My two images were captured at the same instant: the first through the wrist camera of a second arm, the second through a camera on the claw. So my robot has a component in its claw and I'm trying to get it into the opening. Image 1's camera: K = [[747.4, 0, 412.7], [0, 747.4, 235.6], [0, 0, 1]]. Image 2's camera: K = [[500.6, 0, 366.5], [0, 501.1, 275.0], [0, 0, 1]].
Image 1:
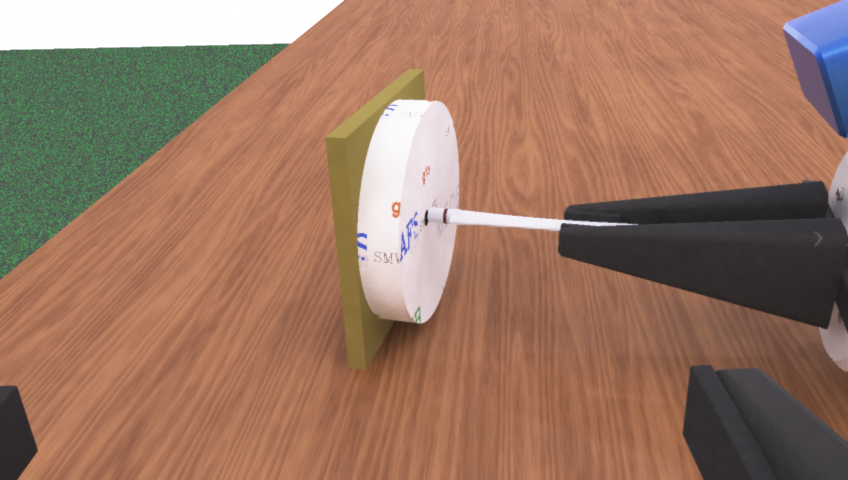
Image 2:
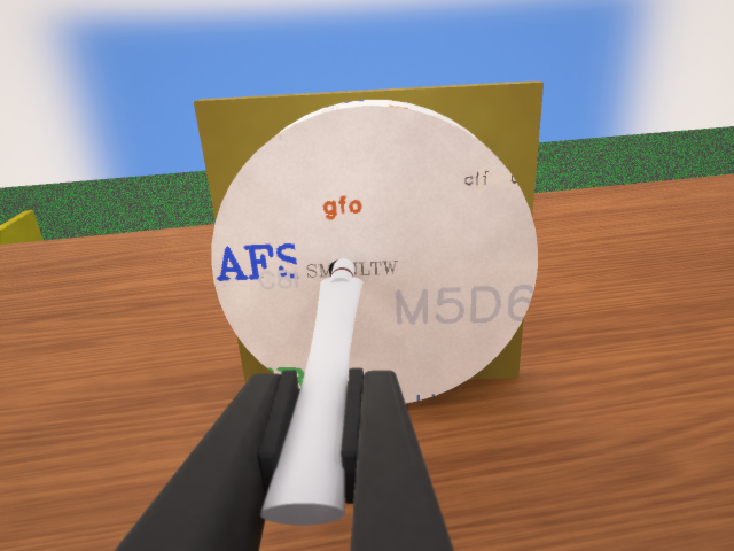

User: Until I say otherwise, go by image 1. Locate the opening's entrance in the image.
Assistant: x=426, y=218
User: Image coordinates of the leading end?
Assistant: x=429, y=214
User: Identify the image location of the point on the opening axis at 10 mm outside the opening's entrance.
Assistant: x=451, y=220
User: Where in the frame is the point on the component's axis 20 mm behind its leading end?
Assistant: x=479, y=219
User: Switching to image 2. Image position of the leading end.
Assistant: x=344, y=268
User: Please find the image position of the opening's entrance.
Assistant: x=340, y=270
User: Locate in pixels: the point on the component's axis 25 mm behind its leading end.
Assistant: x=336, y=312
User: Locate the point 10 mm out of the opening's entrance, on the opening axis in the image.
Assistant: x=337, y=286
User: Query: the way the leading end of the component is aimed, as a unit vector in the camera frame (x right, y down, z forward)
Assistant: [0.03, -0.41, 0.91]
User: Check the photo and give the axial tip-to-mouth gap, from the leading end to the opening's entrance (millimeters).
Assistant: 0.9
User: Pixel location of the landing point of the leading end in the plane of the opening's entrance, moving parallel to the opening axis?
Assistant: x=344, y=267
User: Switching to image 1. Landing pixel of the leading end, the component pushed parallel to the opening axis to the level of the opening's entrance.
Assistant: x=427, y=214
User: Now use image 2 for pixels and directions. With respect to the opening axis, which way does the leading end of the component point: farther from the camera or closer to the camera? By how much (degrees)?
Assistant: 0°
